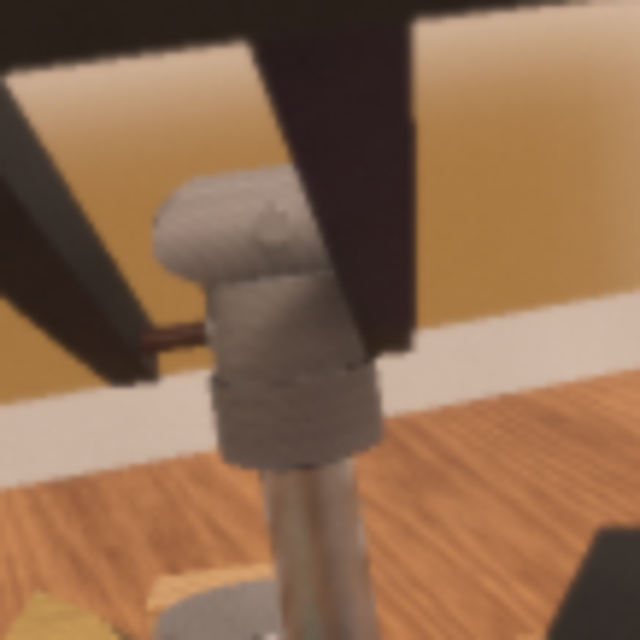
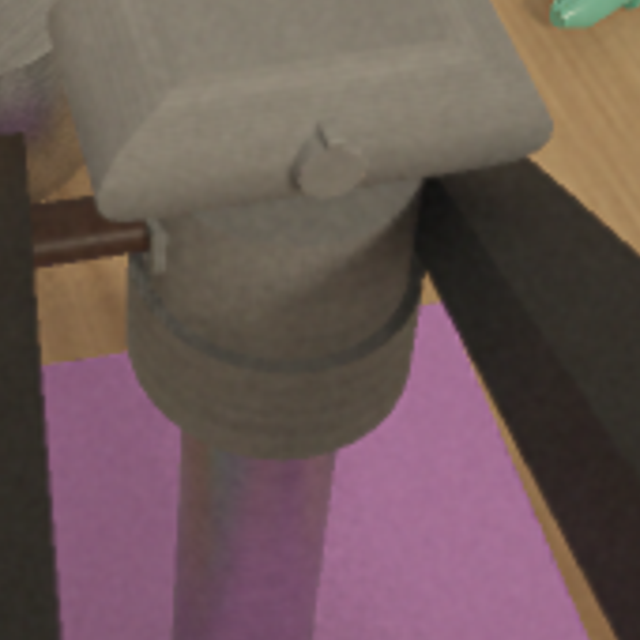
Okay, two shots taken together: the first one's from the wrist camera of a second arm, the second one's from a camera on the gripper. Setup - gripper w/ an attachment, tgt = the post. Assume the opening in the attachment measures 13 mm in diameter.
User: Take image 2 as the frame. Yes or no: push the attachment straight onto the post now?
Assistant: Yes. It's lined up and straight, so push it straight on.
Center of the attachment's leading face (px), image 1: (303, 447)
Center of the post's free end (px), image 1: (304, 458)
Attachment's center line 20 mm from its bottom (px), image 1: (281, 297)
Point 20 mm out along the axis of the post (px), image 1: (283, 308)
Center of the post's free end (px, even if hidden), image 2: (266, 351)
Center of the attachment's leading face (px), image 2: (267, 340)
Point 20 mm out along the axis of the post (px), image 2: (280, 182)
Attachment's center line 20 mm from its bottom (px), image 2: (282, 169)
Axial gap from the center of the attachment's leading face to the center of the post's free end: 1 mm
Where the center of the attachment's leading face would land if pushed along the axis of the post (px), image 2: (266, 351)
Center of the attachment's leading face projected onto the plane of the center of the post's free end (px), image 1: (305, 458)
